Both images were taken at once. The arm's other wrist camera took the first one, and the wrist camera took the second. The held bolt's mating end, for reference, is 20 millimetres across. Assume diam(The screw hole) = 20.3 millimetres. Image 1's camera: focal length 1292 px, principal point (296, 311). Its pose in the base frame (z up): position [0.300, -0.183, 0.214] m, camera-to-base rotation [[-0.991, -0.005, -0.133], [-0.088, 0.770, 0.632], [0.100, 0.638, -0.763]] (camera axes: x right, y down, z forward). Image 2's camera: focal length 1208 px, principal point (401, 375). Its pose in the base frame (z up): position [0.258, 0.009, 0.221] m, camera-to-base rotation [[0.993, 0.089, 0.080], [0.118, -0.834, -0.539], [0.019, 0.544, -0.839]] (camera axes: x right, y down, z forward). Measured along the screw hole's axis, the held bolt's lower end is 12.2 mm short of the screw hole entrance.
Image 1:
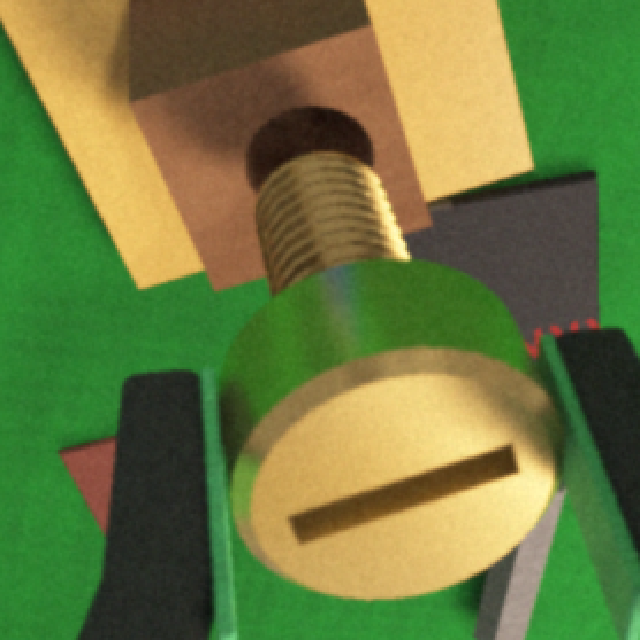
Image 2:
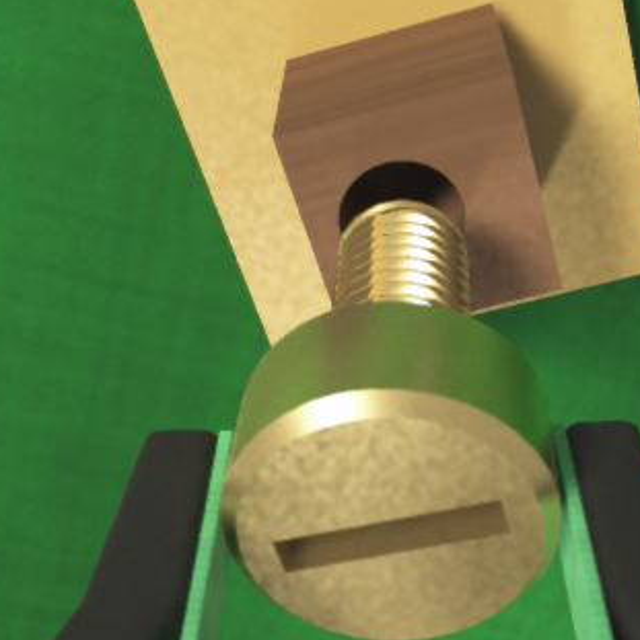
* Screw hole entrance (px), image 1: (309, 162)
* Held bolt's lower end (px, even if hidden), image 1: (318, 207)
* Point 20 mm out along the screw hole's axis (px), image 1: (324, 238)
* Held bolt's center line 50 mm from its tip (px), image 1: (384, 430)
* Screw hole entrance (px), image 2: (402, 219)
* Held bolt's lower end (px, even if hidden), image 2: (403, 255)
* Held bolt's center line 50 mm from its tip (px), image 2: (393, 472)
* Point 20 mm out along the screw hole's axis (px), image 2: (404, 279)
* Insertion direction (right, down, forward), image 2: [-0.02, -0.54, 0.84]
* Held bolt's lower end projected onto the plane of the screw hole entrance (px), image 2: (402, 220)
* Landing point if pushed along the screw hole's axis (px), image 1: (309, 162)

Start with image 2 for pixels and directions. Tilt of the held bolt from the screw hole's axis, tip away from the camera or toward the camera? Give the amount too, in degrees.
Toward, 3°

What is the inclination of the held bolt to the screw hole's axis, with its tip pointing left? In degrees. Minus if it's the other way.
-3

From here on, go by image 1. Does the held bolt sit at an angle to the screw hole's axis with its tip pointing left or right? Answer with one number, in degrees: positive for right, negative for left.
-3
